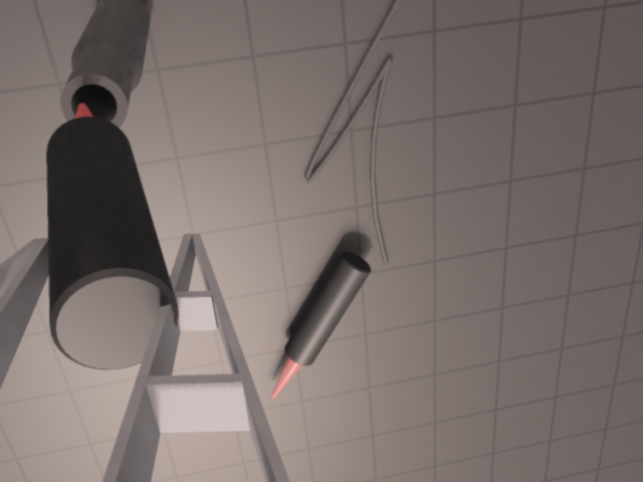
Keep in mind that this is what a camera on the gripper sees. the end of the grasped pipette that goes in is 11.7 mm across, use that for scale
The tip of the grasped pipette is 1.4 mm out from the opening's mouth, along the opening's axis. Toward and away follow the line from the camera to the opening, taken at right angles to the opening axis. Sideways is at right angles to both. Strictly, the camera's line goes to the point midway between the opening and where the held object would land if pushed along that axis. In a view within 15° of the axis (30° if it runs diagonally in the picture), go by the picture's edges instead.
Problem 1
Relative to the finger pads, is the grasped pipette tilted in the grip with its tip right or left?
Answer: Left

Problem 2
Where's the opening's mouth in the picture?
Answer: (94, 105)

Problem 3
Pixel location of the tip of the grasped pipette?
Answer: (82, 107)

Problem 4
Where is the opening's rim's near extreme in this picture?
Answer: (101, 85)

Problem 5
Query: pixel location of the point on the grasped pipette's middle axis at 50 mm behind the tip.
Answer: (93, 173)

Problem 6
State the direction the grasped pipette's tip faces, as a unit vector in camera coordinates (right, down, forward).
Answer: [-0.34, -0.49, 0.80]

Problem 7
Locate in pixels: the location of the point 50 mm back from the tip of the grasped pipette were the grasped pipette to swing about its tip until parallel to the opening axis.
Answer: (57, 173)

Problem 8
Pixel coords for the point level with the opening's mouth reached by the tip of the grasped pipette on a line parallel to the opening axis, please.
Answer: (83, 105)

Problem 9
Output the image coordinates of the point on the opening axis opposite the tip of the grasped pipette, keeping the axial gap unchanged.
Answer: (93, 107)
